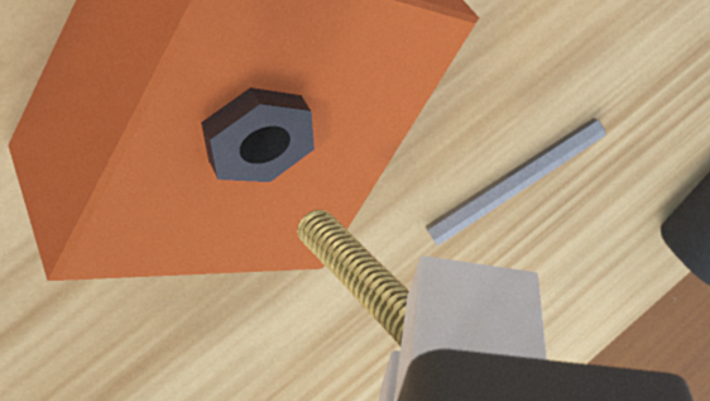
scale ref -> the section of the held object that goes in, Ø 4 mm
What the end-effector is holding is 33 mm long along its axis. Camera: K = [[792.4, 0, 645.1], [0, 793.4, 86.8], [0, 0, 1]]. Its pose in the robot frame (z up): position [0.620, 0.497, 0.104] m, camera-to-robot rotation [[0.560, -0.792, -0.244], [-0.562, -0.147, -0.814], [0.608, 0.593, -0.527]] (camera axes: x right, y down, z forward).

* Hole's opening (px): (265, 145)

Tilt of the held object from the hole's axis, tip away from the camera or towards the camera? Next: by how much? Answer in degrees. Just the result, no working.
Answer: 13 deg away

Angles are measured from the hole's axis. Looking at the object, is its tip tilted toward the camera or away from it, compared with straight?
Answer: away
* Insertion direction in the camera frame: [-0.61, -0.59, 0.53]
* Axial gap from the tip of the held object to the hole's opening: 11.8 mm

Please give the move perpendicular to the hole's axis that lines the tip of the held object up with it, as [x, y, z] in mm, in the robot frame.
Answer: [1.2, 1.6, 0.0]
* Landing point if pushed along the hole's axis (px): (274, 154)
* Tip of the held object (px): (314, 224)
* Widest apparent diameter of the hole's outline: 54 px
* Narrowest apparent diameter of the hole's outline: 34 px

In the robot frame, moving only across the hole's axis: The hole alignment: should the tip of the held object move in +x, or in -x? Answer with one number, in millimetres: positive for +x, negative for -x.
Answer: 1.2
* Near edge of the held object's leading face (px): (306, 212)
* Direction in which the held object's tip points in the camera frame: [-0.70, -0.35, 0.62]

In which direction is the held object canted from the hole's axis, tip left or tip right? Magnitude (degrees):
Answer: 9 deg left

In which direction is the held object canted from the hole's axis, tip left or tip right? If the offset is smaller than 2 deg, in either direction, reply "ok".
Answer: Left
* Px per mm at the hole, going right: 9.8

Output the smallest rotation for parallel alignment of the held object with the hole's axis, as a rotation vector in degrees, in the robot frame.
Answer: [3, -16, 0]

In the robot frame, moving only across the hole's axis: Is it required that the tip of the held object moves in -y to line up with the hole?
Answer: No

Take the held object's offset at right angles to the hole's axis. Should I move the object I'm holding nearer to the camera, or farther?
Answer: I should move it nearer.

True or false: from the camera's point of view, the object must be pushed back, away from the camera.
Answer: False
